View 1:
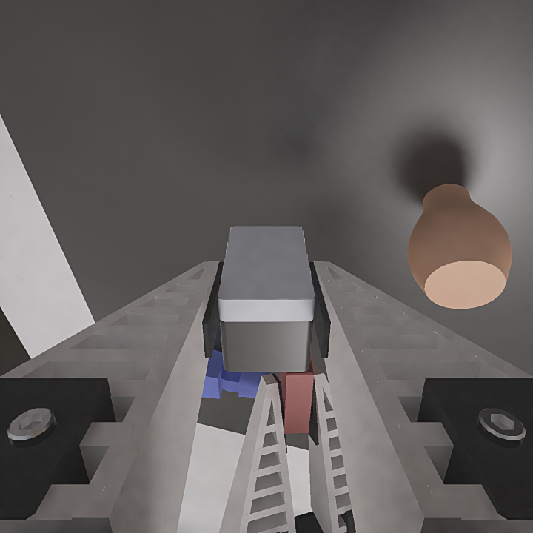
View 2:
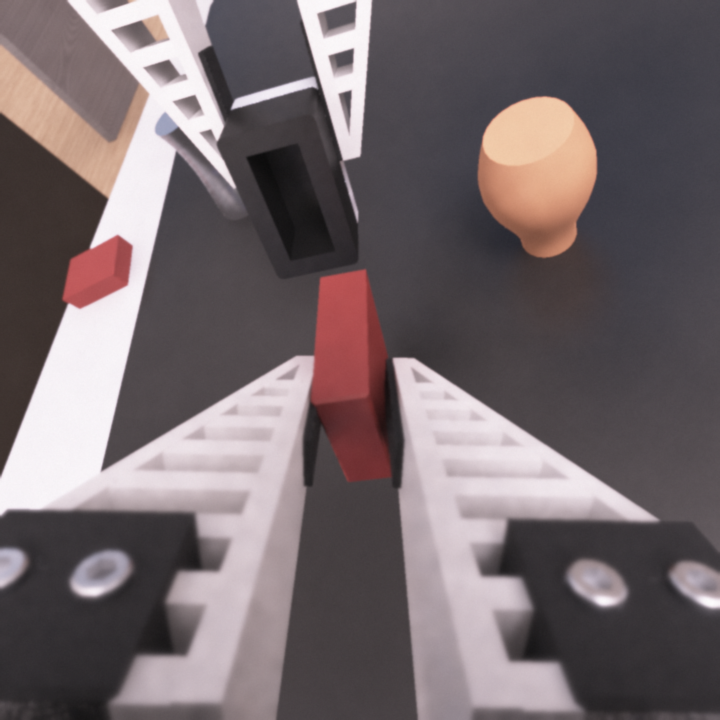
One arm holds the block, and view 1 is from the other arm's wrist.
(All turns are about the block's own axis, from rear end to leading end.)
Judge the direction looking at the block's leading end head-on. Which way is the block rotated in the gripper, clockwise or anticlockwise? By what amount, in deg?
13 degrees clockwise
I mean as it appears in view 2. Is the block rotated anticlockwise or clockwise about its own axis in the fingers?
Anticlockwise
